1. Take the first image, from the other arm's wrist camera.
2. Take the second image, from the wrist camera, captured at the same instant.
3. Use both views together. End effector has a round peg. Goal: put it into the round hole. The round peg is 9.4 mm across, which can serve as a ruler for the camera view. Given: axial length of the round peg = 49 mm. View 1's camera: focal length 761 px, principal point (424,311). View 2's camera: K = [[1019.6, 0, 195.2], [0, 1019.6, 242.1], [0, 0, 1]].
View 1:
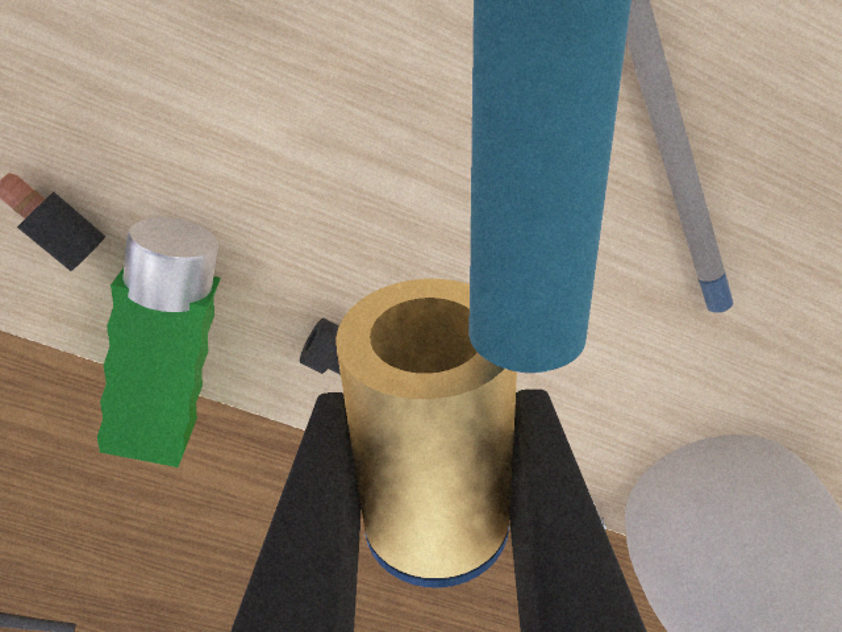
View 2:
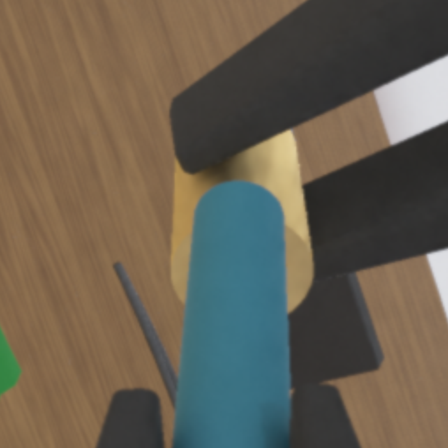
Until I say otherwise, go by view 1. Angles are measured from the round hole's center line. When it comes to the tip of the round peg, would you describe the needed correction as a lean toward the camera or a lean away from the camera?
Away

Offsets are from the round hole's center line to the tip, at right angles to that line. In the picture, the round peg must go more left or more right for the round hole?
More left

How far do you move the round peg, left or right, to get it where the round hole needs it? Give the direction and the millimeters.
8.3 mm left

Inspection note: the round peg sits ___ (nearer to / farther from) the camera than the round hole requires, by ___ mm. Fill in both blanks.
Nearer to, 2.7 mm
